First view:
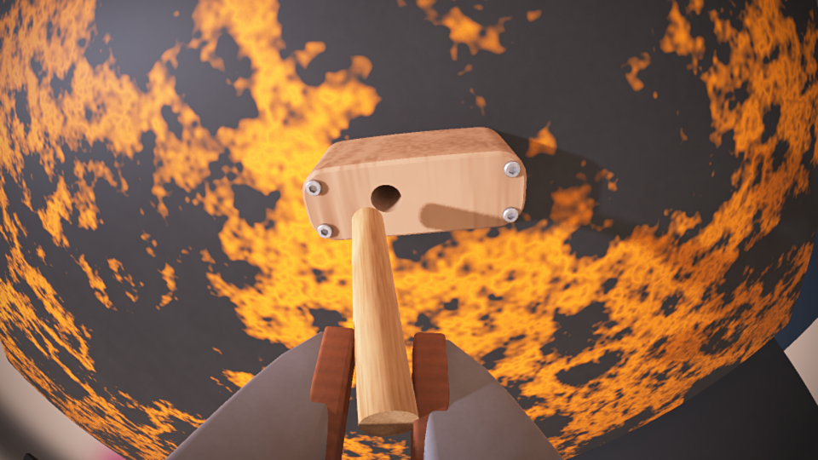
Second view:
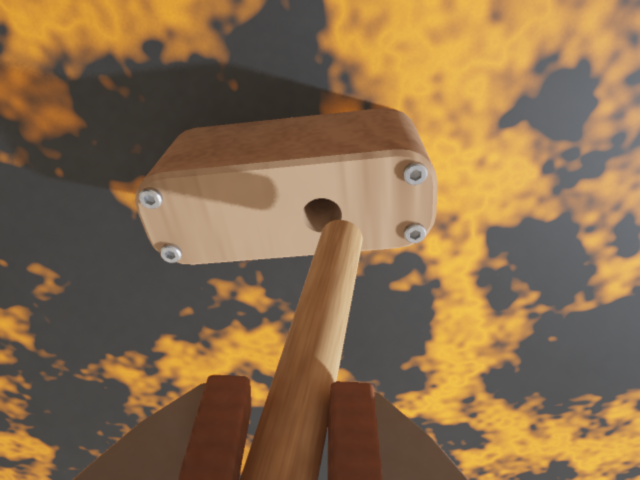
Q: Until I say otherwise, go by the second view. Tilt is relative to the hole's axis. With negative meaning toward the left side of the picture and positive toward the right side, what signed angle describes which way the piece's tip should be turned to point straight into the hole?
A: -9.2°
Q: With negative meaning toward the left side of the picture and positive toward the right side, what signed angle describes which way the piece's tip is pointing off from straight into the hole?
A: +9.2°
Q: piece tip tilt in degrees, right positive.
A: 9.2
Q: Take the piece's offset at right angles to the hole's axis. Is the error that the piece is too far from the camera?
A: No
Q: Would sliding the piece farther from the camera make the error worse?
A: No
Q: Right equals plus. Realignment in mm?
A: -5 mm
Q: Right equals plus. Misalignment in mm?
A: 5 mm
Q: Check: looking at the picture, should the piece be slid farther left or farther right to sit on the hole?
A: Farther left
